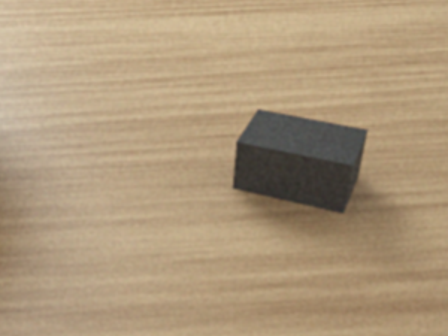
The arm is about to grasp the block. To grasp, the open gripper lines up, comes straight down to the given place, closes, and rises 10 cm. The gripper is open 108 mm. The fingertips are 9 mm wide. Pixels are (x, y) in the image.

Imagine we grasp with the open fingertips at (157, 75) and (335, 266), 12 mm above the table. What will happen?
It slips out as the fingers close.
